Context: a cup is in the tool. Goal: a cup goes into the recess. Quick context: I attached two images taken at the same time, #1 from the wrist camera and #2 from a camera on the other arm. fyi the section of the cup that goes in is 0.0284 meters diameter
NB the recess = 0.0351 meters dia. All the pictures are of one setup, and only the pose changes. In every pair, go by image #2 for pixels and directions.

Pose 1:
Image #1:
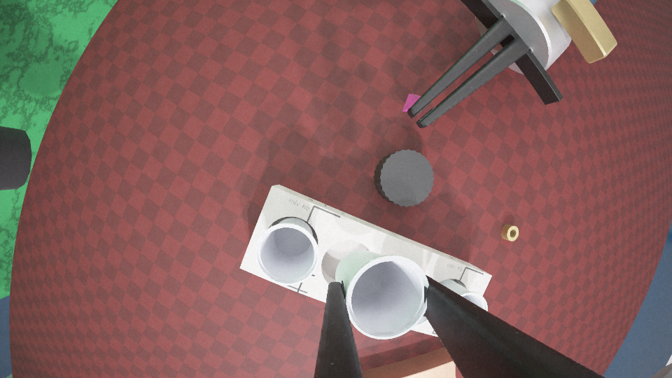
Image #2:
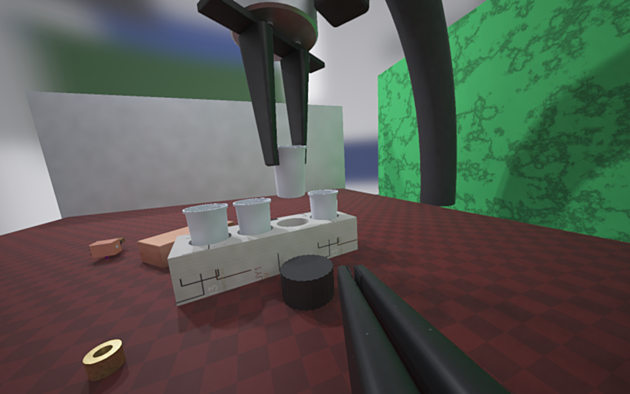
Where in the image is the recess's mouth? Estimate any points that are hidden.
(292, 222)

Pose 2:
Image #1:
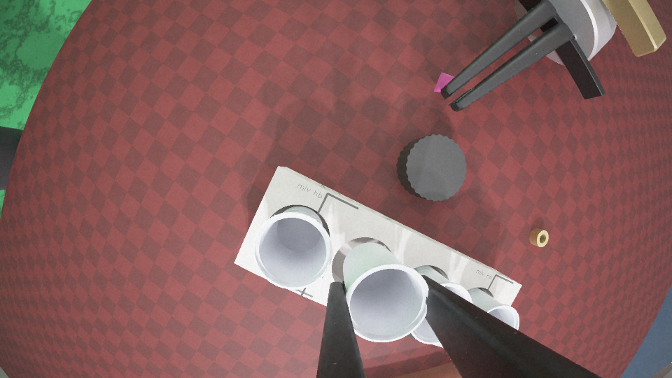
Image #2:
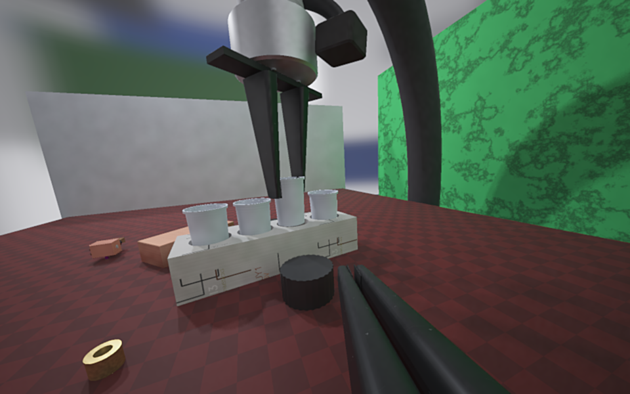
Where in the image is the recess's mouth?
(292, 222)

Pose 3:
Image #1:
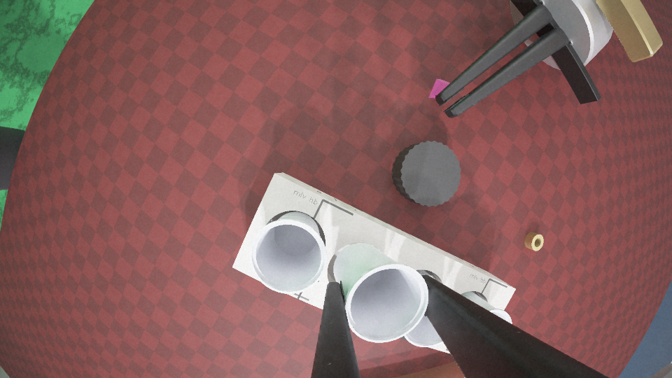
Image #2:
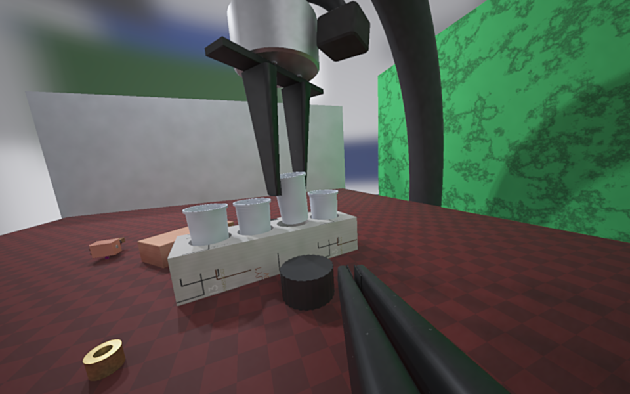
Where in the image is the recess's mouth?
(292, 222)

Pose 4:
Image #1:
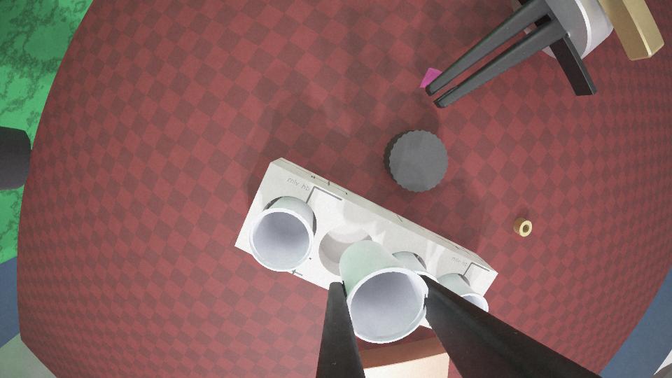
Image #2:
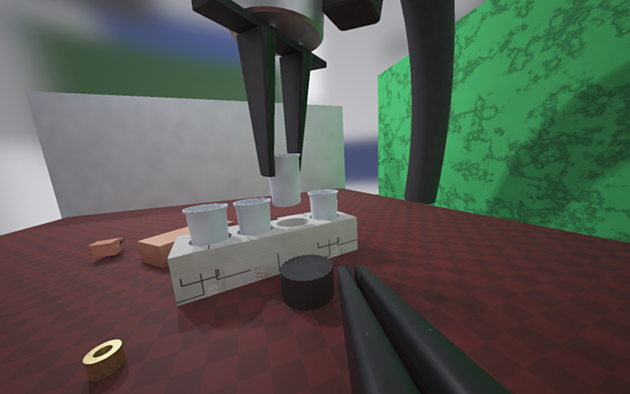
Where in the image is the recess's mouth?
(292, 222)
